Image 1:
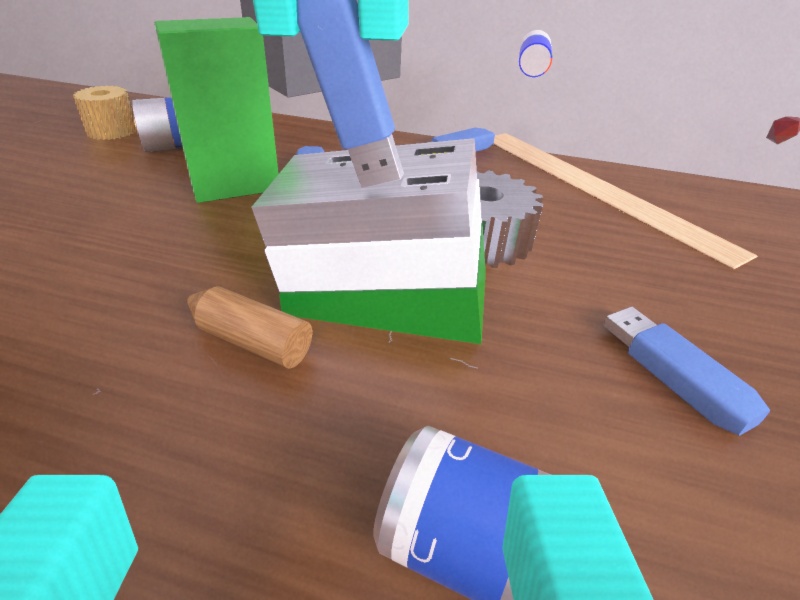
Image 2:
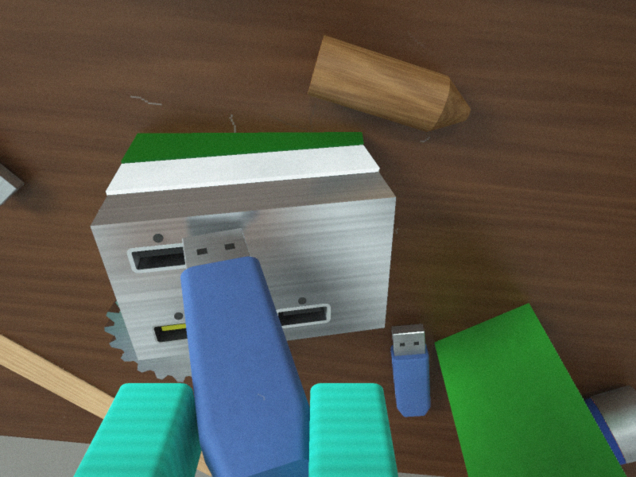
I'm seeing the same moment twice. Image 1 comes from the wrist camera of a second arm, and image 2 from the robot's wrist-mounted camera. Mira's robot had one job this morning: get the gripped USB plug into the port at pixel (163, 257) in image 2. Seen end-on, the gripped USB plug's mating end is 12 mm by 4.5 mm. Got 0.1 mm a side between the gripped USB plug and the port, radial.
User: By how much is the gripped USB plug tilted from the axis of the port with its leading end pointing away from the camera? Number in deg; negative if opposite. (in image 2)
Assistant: -2.0
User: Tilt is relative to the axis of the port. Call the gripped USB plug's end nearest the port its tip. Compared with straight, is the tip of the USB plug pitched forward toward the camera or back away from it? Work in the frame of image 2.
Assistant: The tip is pitched forward toward the camera.
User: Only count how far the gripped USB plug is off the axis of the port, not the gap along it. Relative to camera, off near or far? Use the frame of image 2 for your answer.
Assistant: Near
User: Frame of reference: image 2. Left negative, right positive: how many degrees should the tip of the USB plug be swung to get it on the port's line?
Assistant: 10.5°
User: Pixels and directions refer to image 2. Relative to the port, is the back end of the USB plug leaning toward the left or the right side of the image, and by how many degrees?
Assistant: Toward the right side, 10.5 degrees
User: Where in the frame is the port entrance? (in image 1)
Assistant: (426, 180)
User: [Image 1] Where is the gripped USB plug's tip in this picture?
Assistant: (382, 181)
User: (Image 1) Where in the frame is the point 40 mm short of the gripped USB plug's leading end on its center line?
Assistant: (332, 27)
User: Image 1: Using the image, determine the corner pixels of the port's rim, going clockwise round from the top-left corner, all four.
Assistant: (406, 178), (448, 175), (446, 182), (403, 185)
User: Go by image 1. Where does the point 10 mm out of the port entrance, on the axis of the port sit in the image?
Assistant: (421, 146)
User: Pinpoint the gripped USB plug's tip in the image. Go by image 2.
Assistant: (213, 240)
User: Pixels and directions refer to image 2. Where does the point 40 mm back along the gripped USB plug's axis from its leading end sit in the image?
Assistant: (253, 413)
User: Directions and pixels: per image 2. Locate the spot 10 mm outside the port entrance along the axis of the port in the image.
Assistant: (156, 287)
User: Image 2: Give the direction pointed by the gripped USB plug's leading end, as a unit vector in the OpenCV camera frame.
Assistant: [-0.32, -0.58, 0.75]
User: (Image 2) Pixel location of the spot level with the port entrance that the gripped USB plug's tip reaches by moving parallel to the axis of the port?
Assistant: (214, 234)
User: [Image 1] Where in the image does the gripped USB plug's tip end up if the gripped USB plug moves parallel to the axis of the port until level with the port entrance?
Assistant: (384, 190)
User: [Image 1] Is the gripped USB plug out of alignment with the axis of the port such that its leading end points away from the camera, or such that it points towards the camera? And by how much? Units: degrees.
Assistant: Towards, 7.1°
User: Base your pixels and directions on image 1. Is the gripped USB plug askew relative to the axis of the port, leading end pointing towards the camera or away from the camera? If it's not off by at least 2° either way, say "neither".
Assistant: Towards
